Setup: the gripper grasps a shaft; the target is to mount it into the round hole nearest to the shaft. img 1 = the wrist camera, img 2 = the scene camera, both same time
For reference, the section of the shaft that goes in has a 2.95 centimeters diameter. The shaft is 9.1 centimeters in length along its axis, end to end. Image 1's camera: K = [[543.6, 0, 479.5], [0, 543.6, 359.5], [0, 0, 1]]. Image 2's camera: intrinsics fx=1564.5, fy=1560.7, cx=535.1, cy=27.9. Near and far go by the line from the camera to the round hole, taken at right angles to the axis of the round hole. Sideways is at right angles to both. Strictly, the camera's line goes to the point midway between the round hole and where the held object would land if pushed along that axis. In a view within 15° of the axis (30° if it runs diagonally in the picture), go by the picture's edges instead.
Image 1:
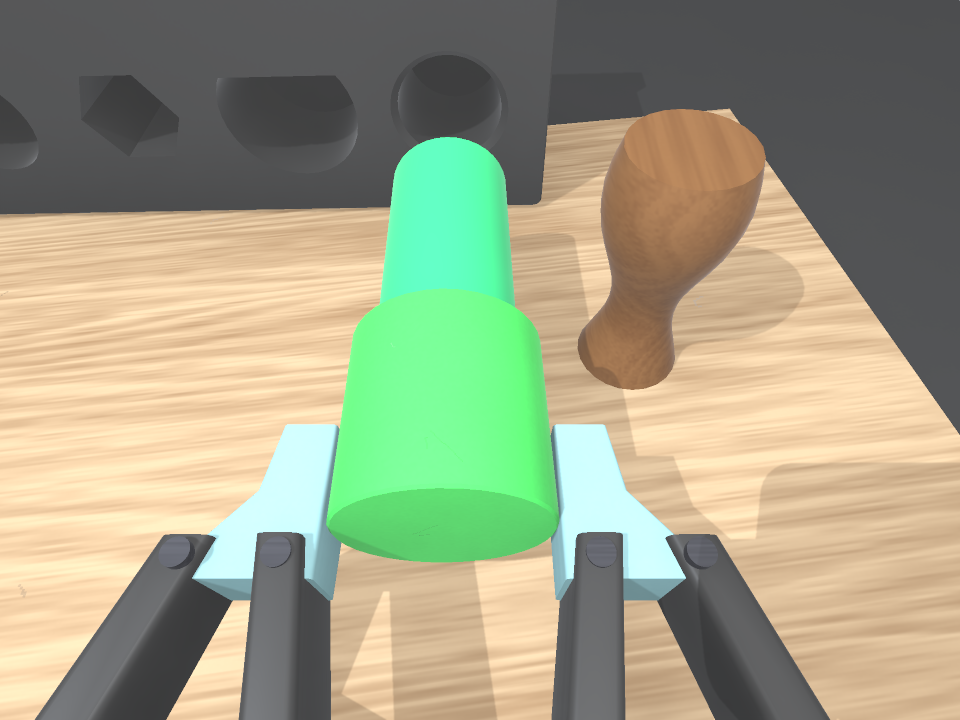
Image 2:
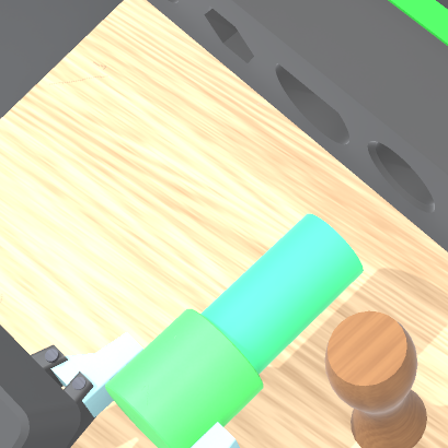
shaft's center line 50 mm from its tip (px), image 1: [447, 338]
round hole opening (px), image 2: [401, 177]

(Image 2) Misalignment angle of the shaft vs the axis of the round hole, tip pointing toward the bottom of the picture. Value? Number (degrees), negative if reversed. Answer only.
-1.0
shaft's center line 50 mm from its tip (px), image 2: [232, 341]
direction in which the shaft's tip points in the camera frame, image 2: [0.66, -0.63, 0.42]
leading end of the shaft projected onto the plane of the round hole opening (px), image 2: [403, 179]
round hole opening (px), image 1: [449, 111]

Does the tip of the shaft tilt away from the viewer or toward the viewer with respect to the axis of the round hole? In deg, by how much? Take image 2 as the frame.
away, 0.8°

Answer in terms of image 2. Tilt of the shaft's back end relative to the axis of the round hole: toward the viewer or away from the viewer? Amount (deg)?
toward, 0.8°
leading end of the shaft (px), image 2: [334, 243]
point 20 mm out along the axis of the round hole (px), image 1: [447, 151]
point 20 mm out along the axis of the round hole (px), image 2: [362, 212]
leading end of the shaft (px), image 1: [449, 188]

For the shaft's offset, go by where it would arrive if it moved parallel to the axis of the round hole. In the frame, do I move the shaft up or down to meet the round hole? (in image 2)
up

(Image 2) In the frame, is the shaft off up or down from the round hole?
down
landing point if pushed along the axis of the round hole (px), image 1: [453, 113]
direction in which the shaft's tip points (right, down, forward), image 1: [-0.02, -0.82, 0.58]
